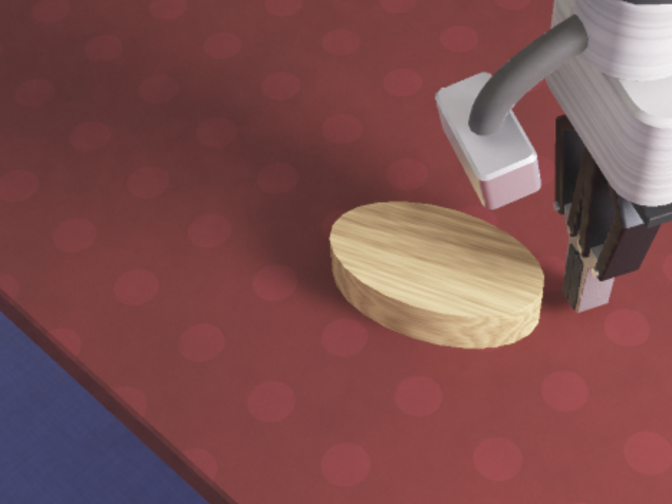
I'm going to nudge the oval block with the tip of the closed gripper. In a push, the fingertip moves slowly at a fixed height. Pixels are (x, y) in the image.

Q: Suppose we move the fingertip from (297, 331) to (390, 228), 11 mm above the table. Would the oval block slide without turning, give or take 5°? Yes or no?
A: No
